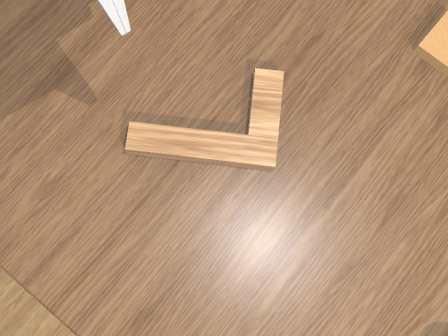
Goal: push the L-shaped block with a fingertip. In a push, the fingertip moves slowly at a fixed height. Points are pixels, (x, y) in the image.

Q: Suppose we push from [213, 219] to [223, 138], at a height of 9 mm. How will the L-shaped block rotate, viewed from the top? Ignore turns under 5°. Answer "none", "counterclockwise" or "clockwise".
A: none
